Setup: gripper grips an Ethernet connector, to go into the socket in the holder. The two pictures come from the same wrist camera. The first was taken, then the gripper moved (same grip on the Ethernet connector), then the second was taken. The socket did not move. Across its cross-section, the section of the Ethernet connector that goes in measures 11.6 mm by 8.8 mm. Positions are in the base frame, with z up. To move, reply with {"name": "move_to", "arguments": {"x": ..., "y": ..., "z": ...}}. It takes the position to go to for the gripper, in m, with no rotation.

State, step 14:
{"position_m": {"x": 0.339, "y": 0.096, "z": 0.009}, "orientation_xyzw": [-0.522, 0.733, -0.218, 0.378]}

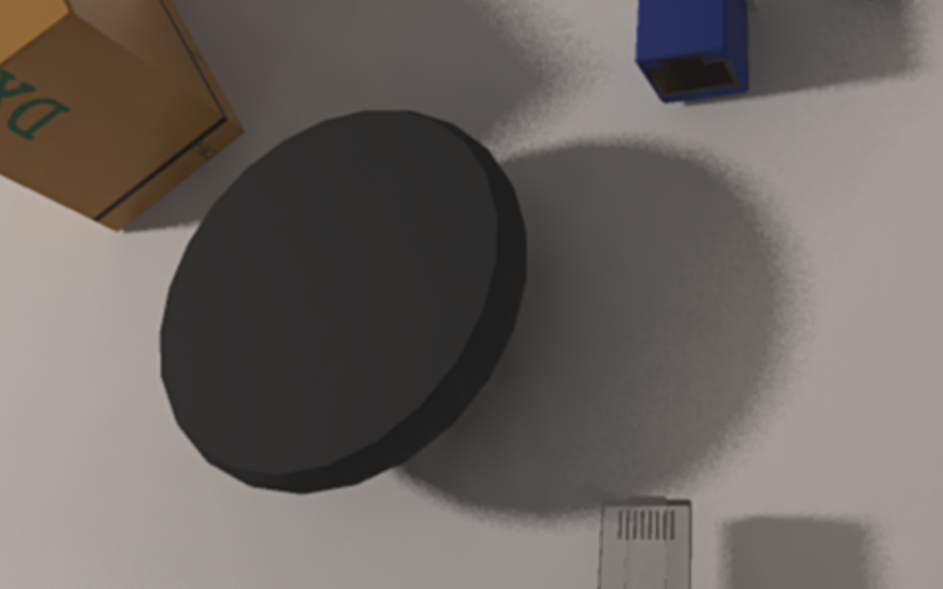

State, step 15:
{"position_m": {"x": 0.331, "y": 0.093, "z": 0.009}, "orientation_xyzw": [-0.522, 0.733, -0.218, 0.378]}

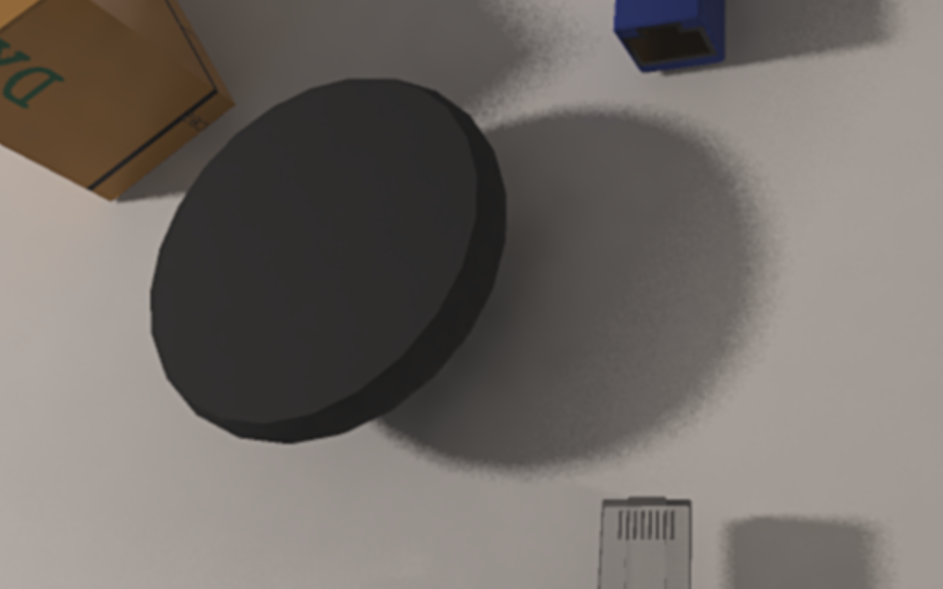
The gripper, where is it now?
{"x": 0.331, "y": 0.093, "z": 0.009}
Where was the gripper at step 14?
{"x": 0.339, "y": 0.096, "z": 0.009}
